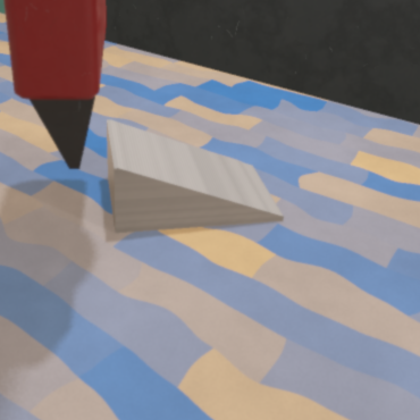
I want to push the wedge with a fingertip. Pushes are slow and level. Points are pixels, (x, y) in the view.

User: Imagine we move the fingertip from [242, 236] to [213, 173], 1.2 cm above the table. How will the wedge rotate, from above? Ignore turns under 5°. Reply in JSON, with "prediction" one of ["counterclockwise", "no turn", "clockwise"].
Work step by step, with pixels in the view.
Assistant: In the view, it goes mostly up.
The center of mass is at [169, 179].
The push's line passes right of the center of mass.
Pushing up, right of the center of mass, turns it counterclockwise.
Answer: {"prediction": "counterclockwise"}
